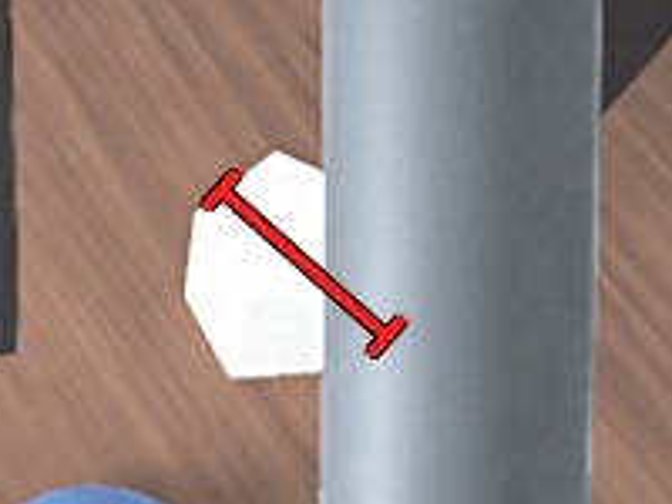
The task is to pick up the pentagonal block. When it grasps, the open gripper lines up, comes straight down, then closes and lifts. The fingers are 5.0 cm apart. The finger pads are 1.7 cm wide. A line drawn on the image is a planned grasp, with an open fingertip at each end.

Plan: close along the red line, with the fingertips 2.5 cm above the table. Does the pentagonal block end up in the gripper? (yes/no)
yes
